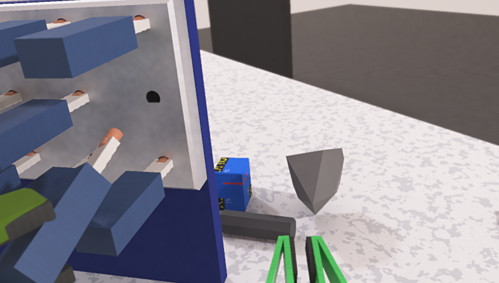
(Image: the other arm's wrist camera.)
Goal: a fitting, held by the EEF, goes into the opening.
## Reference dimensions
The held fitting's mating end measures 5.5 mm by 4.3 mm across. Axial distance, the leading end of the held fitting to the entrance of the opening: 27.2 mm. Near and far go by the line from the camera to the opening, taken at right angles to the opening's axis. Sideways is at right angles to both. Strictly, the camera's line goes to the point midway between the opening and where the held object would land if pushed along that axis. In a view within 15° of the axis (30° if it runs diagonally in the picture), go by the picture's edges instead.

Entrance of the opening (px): (153, 98)
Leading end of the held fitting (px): (116, 133)
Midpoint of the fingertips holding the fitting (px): (53, 234)
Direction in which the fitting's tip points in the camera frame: [0.18, -0.65, 0.74]
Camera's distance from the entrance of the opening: 18.3 cm
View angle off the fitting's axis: 48°
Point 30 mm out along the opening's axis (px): (116, 125)
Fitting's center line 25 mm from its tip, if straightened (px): (75, 164)
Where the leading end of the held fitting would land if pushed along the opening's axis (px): (149, 108)
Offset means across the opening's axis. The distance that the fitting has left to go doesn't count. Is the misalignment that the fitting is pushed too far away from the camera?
Yes
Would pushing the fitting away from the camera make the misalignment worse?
Yes
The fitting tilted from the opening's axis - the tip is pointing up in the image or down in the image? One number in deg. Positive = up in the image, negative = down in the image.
14
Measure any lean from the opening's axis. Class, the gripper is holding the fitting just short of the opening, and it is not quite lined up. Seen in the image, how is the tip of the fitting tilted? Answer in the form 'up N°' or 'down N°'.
up 14°
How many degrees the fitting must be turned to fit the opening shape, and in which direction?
28° clockwise
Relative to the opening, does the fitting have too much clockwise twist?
No.
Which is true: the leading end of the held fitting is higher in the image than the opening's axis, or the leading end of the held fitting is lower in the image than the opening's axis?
Lower
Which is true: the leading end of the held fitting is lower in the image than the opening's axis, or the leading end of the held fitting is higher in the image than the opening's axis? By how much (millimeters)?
2.4 mm lower
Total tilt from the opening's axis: 16°
